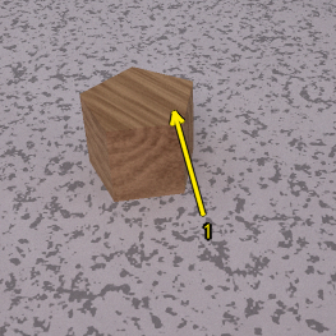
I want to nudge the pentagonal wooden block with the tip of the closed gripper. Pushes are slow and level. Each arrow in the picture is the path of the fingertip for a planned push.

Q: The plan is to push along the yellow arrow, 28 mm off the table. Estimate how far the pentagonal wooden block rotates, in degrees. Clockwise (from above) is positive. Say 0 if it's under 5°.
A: -45
